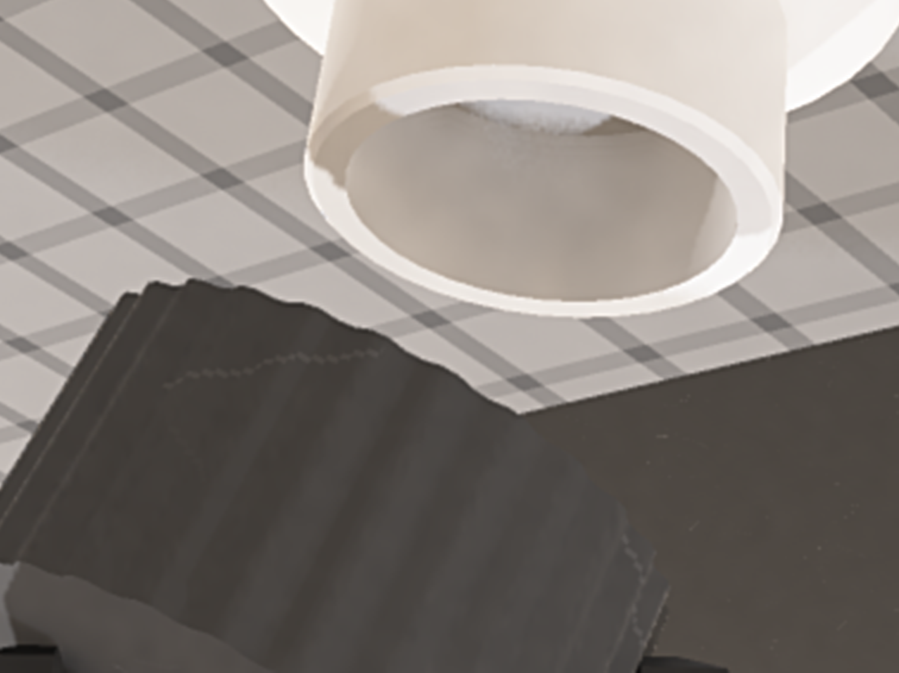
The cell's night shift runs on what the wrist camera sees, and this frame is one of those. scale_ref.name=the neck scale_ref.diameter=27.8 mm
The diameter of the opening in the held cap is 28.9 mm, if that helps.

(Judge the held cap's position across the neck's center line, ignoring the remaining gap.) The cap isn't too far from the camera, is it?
Yes, it is.
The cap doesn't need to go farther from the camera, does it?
No, it doesn't.
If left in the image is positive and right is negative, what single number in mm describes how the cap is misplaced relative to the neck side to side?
+7.0 mm
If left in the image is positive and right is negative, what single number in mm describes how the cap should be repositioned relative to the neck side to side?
-7.0 mm
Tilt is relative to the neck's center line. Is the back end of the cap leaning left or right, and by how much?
Left, 18°
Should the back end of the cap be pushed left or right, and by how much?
Right, 18°
